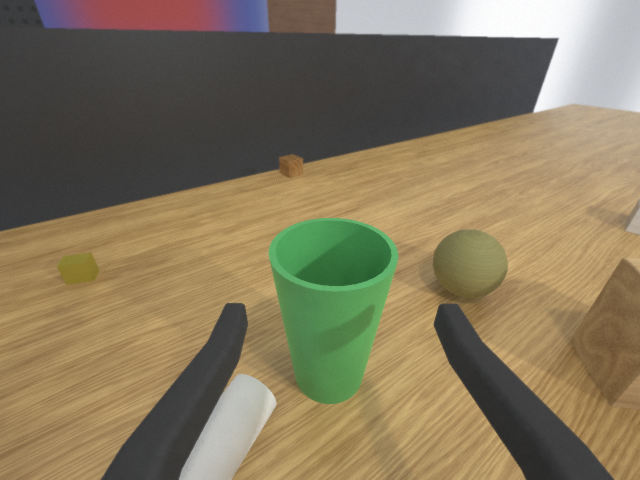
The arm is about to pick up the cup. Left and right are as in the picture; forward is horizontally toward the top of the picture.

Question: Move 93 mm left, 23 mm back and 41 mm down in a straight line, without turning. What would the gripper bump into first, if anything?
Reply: Nothing
